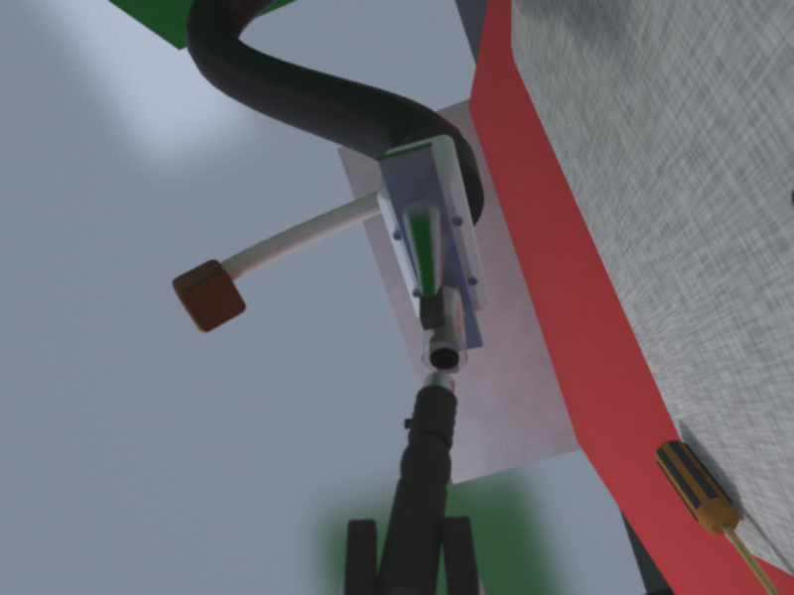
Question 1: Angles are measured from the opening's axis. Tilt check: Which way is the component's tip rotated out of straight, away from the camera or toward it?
The tip is rotated 3° away from the camera.
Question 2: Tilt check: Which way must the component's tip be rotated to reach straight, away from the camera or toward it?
The tip must be rotated 3° toward the camera.
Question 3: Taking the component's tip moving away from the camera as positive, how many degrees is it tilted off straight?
3°
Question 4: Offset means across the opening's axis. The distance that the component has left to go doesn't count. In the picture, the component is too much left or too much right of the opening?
Too much left
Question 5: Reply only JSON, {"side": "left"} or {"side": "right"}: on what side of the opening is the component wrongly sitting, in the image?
{"side": "left"}
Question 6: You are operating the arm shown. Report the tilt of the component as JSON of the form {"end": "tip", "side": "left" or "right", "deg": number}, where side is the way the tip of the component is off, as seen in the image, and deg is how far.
{"end": "tip", "side": "right", "deg": 8}
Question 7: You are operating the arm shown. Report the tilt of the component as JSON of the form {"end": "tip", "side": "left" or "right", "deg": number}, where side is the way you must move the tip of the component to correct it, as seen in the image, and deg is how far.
{"end": "tip", "side": "left", "deg": 8}
